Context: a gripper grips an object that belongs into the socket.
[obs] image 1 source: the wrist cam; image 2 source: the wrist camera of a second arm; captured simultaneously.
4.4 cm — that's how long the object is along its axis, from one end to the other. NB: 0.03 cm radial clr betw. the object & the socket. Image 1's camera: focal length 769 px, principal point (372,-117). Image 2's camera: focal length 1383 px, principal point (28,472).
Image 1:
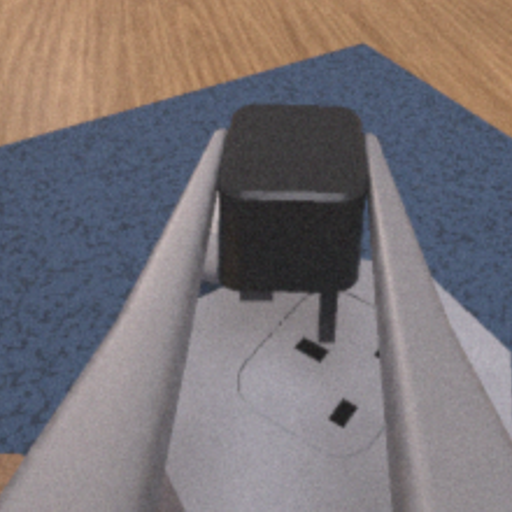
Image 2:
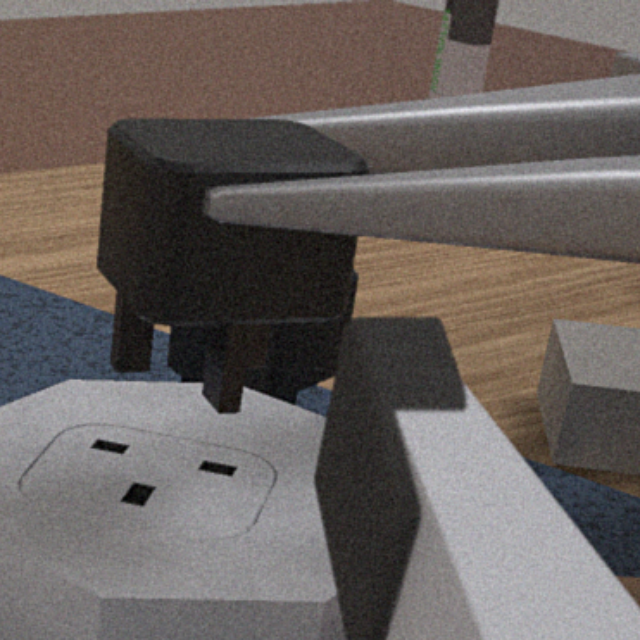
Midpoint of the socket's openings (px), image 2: (149,477)
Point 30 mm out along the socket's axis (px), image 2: (163,330)

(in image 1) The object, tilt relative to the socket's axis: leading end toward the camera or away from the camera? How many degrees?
Away, 1°
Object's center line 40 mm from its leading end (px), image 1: (294,157)

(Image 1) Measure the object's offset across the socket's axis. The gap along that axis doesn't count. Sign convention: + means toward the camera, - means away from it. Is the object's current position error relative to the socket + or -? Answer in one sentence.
The error is +.

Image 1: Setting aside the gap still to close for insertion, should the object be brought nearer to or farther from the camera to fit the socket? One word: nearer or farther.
farther
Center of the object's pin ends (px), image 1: (287,297)
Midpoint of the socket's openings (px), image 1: (335,362)

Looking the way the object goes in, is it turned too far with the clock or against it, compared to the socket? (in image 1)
Against it
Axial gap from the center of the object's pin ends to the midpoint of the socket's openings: 24.1 mm
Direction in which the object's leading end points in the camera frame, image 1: [-0.07, 0.96, 0.26]
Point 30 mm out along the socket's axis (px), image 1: (341,266)
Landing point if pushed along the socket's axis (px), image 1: (283,375)
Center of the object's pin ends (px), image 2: (205,388)

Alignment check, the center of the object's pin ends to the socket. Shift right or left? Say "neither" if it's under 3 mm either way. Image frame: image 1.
Right

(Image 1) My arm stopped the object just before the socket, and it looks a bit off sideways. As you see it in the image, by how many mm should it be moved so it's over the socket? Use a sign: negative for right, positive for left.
-13.1 mm
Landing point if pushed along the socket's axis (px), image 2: (192,509)
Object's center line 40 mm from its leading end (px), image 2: (233,161)
